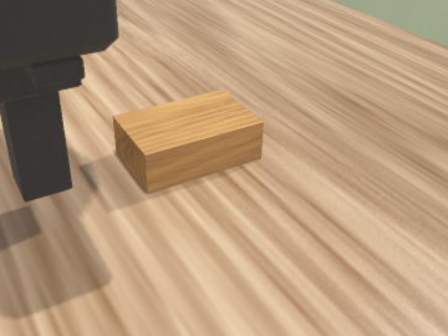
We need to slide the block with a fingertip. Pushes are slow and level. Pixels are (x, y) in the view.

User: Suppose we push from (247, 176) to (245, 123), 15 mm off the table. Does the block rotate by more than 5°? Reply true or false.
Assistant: true
